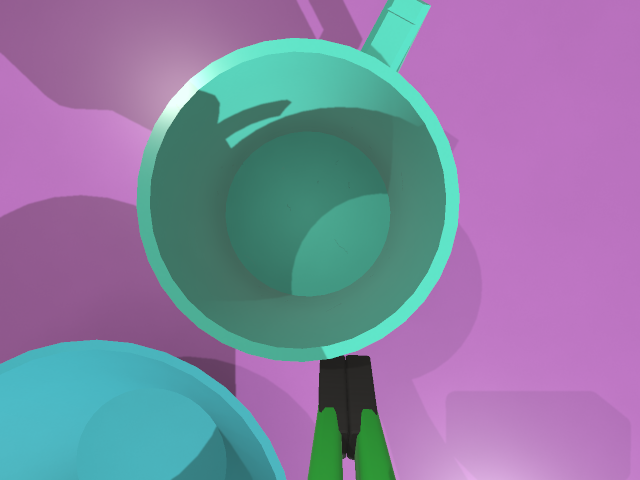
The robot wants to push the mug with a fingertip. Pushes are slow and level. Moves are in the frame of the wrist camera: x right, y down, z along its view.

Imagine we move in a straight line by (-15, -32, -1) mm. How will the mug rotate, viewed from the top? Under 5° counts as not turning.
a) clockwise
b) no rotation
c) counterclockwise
a
